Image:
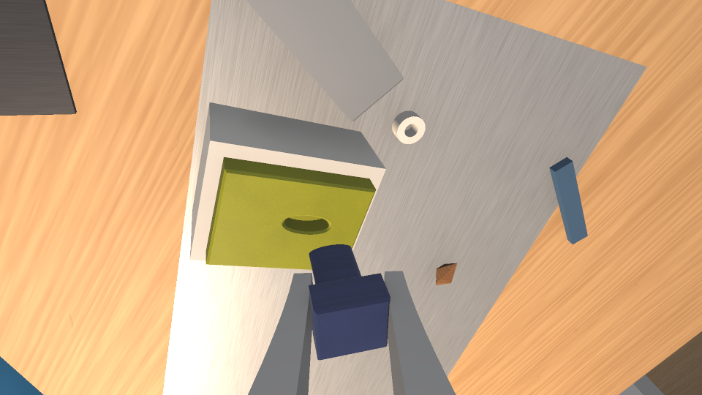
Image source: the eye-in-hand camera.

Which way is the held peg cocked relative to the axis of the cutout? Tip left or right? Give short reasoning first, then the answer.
Tip at (330,251)
30 mm back along its center line: (344,301)
If it were straight, that would be at (348,301)
The difference has a component of 3.2 px left
At about 2.58 px/mm, that's 3.2 / 2.58 = 1.2 mm
Its rear end leans asin(1.2 / 30) = 2° that way, so its tip points right
=> Right

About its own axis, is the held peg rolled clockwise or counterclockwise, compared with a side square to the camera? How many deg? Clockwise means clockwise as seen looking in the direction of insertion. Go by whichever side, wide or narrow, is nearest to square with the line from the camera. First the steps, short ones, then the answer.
Across its tip, its midline runs from (309,254) to (350,247)
Square to the camera, that would run from (309,257) to (350,245)
So it's rolled about 10° clockwise
=> 10 degrees clockwise

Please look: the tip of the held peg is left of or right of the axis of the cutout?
Right

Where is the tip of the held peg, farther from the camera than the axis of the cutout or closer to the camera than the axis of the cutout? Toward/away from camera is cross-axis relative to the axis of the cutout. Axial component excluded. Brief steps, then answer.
Tip at (330,251), cutout at (307,225)
Gap along the axis ≈ 9.8 mm
Pushed straight in, it lands at (325,237)
Its miss has a component of 17.5 px farther from the camera
Scale that way ≈ 1.67 px/mm
Offset = 17.5 / 1.67 = 10.5 mm
=> Farther

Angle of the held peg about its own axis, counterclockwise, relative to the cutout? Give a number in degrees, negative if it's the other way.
+19

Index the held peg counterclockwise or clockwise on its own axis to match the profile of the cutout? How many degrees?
19 degrees clockwise

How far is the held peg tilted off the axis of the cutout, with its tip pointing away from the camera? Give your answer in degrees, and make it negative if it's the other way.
+1

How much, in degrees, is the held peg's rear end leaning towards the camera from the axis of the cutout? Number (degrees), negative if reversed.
+1
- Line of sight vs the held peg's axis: 42 degrees
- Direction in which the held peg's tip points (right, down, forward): [-0.22, -0.54, 0.81]
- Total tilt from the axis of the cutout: 3 degrees
